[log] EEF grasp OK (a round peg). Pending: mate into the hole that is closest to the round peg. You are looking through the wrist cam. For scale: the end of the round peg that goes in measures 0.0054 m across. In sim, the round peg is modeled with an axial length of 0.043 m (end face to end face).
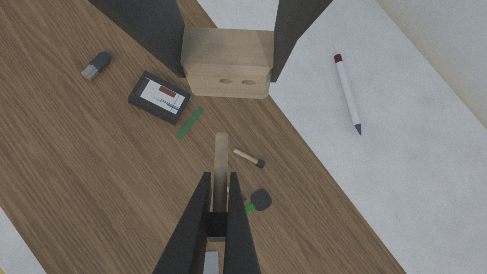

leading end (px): (221, 134)
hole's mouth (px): (226, 81)
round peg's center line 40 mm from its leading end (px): (218, 231)
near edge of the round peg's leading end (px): (222, 131)
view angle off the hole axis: 66 degrees
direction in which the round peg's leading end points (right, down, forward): [0.00, -0.90, 0.44]
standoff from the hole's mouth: 2.5 cm
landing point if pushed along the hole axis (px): (226, 79)
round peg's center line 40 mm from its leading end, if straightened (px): (214, 233)
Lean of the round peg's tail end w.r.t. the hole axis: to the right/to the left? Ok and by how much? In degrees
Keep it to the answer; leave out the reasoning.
right, 2 degrees
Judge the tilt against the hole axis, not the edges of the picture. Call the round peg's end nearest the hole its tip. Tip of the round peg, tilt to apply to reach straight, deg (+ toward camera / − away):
12°
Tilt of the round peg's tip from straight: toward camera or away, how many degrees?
Away, 12°
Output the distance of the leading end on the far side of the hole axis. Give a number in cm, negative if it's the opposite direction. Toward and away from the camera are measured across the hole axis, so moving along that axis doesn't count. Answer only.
-0.3
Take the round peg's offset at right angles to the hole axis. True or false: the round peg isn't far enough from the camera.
True
